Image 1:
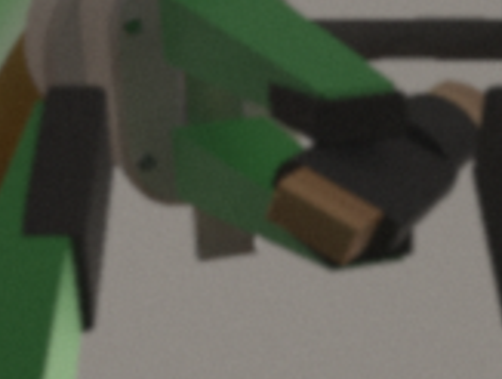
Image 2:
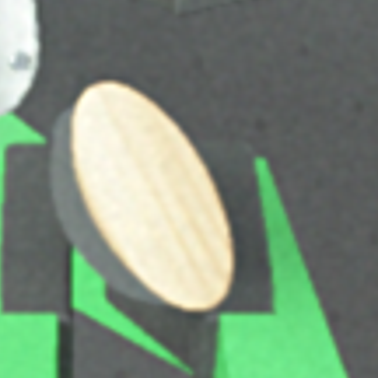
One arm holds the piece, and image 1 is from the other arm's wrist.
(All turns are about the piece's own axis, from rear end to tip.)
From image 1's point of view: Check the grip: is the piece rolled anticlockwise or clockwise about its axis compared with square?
clockwise

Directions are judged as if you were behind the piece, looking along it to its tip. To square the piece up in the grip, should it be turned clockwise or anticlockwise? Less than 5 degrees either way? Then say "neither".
clockwise

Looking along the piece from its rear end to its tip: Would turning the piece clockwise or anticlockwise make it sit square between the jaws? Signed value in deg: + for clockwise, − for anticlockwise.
29

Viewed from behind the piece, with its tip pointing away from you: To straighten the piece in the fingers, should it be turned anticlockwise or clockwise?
clockwise
